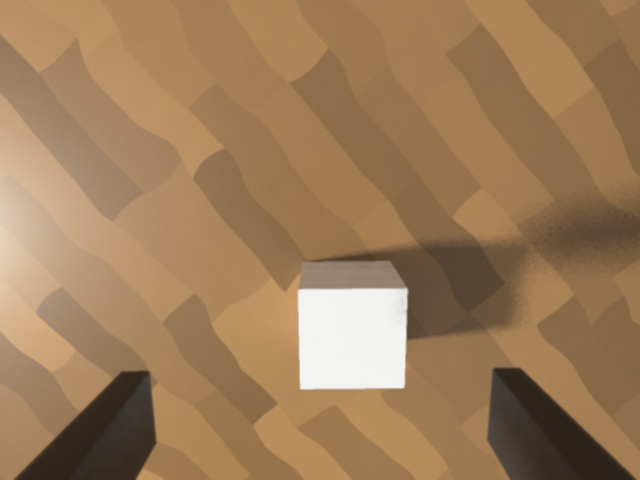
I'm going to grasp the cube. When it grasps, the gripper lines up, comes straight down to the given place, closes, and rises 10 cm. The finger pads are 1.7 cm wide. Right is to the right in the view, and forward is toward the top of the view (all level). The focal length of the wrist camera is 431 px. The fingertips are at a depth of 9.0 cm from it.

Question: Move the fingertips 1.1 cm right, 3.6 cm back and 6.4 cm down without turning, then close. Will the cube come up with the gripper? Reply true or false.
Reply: false

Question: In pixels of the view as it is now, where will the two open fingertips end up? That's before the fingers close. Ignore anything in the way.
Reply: (255, 393) and (443, 391)

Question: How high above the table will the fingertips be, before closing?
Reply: 1.4 cm

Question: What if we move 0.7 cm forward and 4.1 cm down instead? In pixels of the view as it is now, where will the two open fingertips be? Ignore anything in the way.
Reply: (203, 306) and (438, 304)
